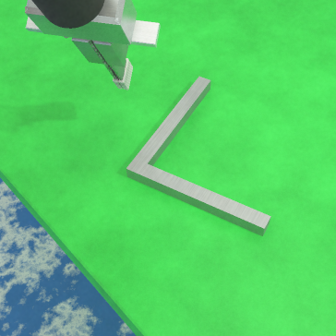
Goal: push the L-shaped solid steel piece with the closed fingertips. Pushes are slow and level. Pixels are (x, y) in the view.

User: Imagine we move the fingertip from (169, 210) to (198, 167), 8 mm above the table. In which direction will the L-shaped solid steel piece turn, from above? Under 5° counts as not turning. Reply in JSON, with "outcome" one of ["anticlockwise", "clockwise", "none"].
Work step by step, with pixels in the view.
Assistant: In the view, it goes mostly up.
The center of mass is at (185, 156).
The push's line passes right of the center of mass.
Pushing up, right of the center of mass, turns it counterclockwise.
Answer: {"outcome": "anticlockwise"}
